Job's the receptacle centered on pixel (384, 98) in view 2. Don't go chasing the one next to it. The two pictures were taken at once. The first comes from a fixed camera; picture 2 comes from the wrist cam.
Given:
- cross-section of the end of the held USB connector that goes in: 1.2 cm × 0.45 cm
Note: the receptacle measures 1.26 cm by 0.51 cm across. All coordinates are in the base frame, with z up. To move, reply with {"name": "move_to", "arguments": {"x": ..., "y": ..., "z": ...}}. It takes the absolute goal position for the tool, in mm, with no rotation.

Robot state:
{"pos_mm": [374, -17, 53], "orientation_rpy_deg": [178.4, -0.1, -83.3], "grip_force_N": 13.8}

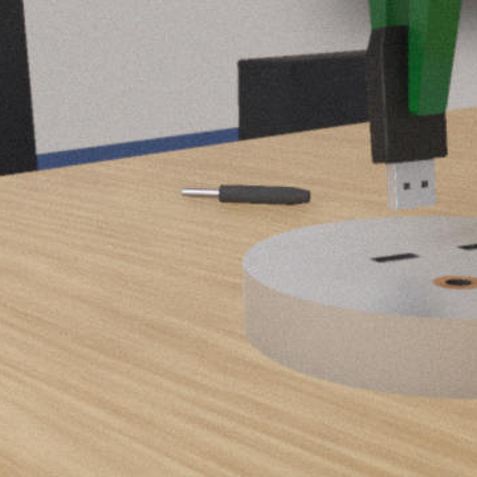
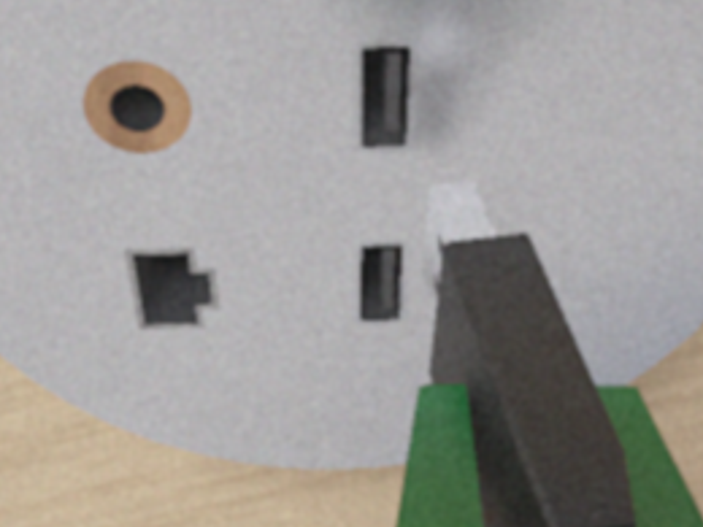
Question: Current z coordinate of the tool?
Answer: 53
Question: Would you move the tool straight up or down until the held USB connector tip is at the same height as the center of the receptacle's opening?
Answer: {"name": "move_to", "arguments": {"x": 374, "y": -17, "z": 42}}
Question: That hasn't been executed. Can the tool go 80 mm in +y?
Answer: {"name": "move_to", "arguments": {"x": 374, "y": 63, "z": 53}}
